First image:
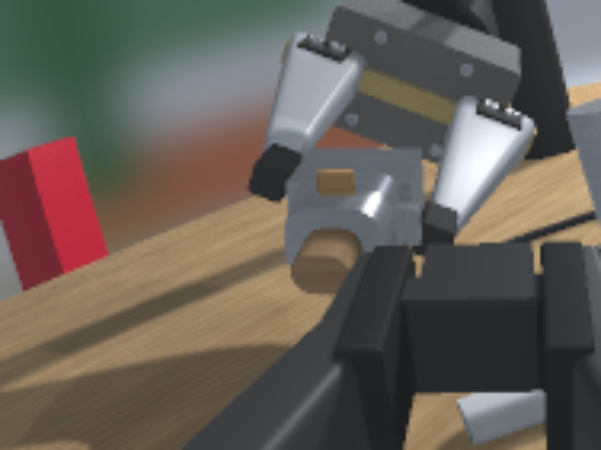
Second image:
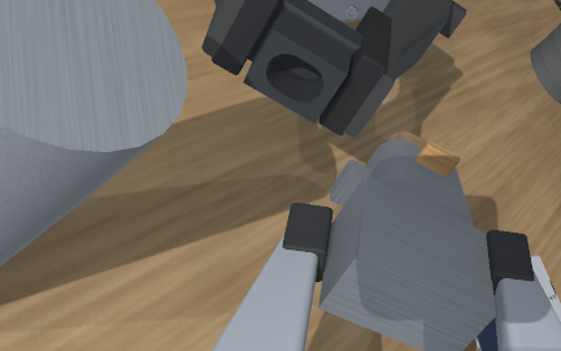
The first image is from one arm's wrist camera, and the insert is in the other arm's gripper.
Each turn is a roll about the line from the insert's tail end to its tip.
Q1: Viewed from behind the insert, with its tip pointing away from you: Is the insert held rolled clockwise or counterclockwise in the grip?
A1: clockwise

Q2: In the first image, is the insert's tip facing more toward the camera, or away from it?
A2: toward

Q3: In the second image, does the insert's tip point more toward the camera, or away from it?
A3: away

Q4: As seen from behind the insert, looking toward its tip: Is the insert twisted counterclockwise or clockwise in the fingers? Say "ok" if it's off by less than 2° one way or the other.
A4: clockwise

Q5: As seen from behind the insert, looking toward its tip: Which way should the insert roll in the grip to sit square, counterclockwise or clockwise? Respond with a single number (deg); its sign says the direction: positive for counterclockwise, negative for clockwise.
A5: 21
